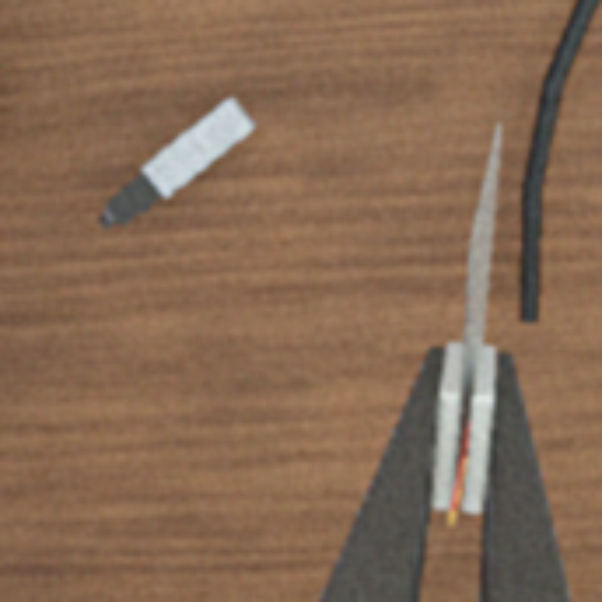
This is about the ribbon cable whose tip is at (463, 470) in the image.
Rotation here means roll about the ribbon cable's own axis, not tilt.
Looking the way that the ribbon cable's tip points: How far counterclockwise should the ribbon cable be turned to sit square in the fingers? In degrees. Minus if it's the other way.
6

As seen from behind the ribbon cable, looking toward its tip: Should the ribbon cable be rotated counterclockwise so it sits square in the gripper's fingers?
Yes

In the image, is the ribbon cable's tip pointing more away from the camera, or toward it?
Away
